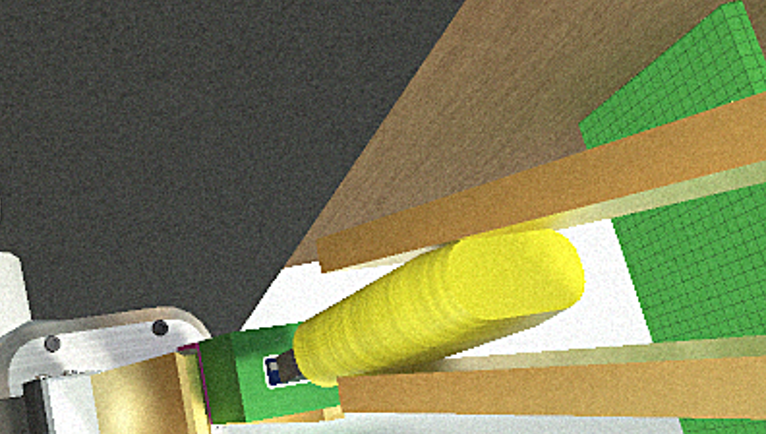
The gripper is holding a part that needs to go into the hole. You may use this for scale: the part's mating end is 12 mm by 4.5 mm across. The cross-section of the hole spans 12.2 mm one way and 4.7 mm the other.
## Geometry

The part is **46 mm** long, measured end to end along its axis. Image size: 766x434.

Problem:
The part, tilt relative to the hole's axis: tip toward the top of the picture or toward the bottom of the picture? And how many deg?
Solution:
Down, 7°
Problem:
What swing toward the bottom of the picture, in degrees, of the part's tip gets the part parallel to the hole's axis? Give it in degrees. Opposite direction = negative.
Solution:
-7
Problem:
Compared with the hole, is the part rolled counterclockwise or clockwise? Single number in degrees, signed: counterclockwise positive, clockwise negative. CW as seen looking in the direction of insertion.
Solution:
-1
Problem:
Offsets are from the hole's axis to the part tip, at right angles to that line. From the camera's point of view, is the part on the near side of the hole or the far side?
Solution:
The near side.
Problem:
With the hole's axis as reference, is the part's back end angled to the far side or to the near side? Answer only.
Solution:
Near side
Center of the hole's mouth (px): (298, 367)
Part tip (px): (312, 365)
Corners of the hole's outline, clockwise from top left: (264, 359), (326, 349), (331, 375), (269, 386)
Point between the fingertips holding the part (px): (379, 318)
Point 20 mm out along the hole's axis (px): (371, 355)
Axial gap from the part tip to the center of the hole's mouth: 10 mm
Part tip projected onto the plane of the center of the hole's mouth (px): (280, 370)
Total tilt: 9°
